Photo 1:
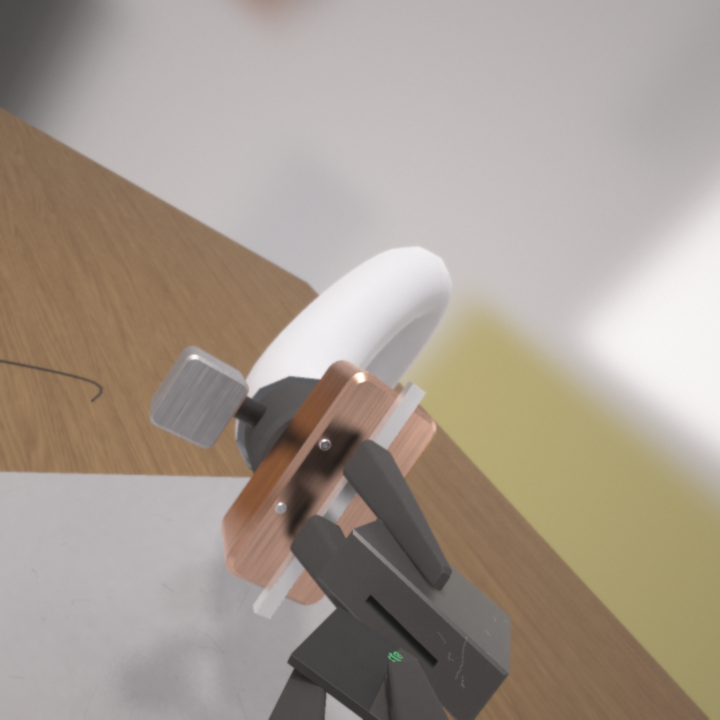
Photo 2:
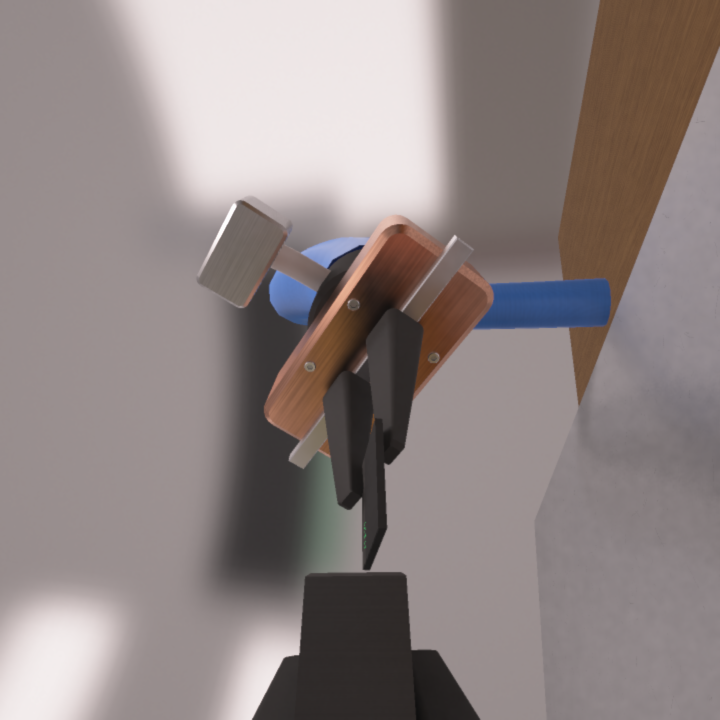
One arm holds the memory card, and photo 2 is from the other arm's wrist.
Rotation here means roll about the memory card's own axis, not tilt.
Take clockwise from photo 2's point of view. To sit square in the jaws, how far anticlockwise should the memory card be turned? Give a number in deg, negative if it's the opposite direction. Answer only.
-27
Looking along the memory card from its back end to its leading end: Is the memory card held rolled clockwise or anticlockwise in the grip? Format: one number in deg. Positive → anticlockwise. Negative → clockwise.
-27
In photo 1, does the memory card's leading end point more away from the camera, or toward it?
away
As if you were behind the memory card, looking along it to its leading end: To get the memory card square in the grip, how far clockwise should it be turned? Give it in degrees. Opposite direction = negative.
-27
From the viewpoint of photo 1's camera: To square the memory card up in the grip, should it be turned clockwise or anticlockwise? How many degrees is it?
anticlockwise, 27°
